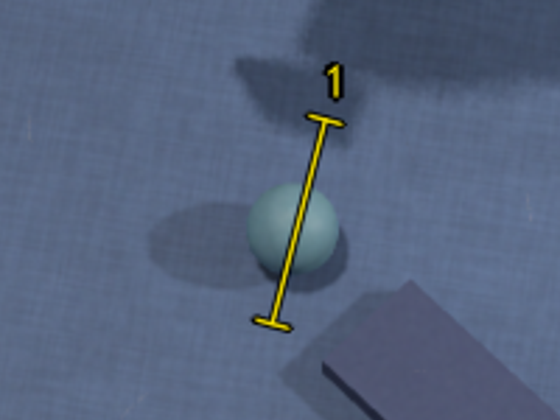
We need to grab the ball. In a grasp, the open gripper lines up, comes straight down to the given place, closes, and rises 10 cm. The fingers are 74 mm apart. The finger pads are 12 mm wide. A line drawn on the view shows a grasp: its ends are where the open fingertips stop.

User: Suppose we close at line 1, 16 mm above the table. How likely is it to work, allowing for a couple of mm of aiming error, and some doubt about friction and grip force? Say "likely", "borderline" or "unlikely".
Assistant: likely
